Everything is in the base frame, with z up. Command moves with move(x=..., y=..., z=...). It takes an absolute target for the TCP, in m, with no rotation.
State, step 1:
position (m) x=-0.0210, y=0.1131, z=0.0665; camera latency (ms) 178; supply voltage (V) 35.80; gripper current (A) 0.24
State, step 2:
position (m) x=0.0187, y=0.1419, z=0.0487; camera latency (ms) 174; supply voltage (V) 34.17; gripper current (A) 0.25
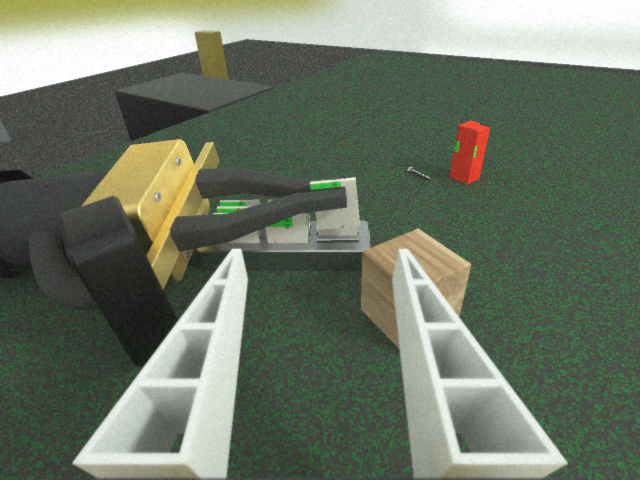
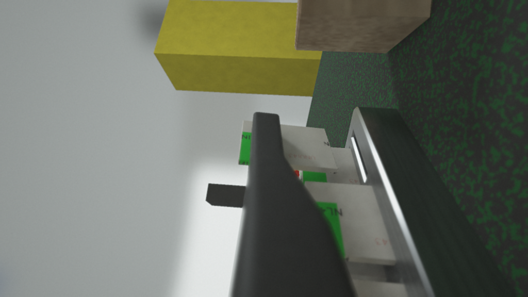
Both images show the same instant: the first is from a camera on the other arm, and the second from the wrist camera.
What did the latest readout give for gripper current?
0.25 A
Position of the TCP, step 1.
x=-0.0210, y=0.1131, z=0.0665
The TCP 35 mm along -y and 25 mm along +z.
move(x=0.0187, y=0.1069, z=0.0737)
